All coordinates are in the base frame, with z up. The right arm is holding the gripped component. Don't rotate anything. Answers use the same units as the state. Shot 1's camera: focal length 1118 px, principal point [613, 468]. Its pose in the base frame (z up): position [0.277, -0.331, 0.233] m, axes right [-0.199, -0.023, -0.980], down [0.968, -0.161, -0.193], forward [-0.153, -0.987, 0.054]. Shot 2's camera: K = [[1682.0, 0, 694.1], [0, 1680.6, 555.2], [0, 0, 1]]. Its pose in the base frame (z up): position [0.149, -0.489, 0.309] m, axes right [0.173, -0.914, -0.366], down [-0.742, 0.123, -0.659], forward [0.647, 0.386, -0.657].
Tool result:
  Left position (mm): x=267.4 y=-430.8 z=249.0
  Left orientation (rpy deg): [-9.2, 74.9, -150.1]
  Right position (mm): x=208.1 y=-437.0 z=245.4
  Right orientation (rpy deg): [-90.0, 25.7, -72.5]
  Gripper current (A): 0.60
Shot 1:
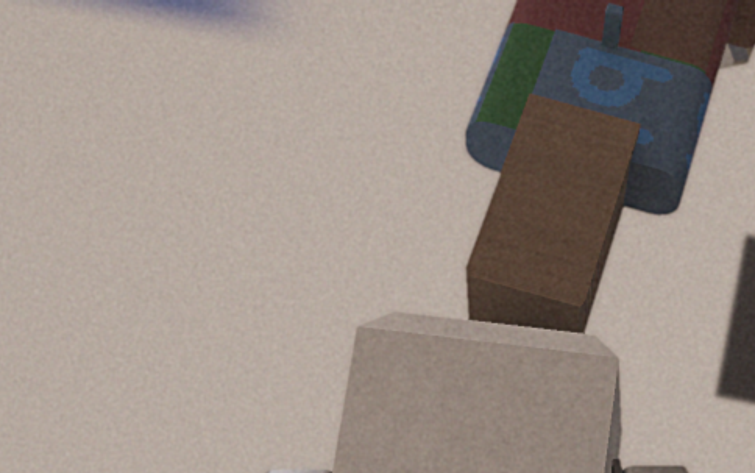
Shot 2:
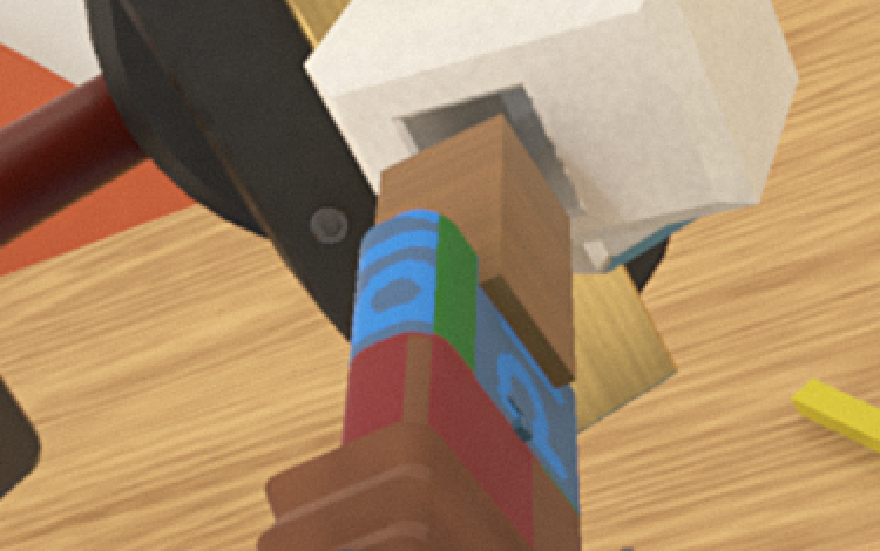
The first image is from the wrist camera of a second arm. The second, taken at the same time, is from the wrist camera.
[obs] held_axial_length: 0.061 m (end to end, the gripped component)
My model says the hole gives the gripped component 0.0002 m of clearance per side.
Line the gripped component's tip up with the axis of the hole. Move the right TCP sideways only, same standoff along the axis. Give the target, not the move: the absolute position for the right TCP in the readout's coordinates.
x=208.1 y=-437.2 z=245.5

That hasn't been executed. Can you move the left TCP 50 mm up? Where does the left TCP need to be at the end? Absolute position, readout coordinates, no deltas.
x=267.4 y=-430.8 z=299.0
